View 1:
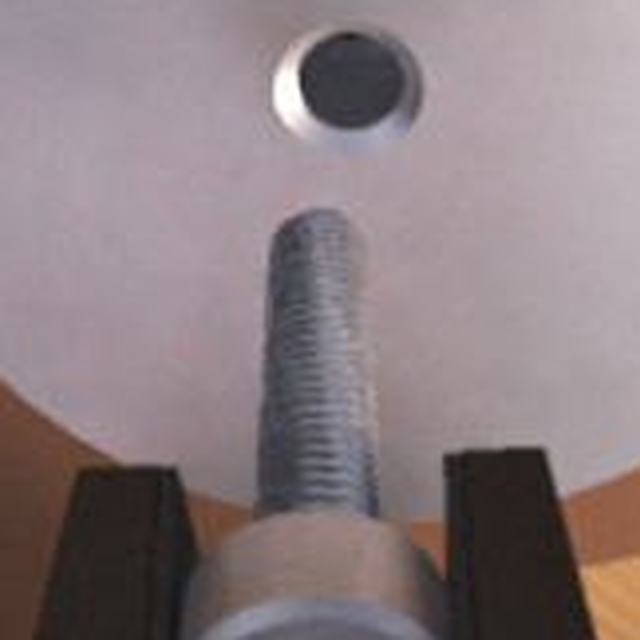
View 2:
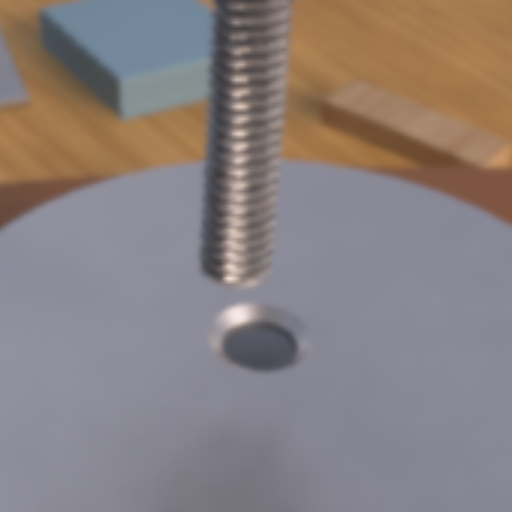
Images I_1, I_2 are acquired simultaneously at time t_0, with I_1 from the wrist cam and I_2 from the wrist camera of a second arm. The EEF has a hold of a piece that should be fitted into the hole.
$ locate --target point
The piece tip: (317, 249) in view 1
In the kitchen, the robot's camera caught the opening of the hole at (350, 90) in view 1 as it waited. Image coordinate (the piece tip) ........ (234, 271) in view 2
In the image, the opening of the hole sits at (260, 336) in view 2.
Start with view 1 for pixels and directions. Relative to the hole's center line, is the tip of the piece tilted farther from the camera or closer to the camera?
Farther
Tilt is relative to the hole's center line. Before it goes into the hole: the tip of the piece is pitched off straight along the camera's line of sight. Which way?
Away from the lens
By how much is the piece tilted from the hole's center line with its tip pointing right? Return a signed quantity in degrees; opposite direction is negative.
-1
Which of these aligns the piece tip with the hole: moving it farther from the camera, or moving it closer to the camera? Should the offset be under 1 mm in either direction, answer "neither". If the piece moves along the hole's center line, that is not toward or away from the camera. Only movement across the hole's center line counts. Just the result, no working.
Closer
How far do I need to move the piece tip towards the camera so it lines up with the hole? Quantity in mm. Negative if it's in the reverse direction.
7.9
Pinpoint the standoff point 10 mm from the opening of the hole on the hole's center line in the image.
(350, 140)
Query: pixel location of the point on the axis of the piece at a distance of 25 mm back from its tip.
(317, 386)
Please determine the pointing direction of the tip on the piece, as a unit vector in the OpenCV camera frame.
[-0.05, -0.60, 0.80]
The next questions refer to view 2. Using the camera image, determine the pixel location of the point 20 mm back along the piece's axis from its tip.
(244, 137)
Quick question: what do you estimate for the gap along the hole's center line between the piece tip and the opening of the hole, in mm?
17.7
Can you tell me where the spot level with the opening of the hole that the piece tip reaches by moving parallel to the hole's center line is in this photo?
(229, 367)
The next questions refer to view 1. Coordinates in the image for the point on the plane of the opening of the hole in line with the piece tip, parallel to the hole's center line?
(318, 155)
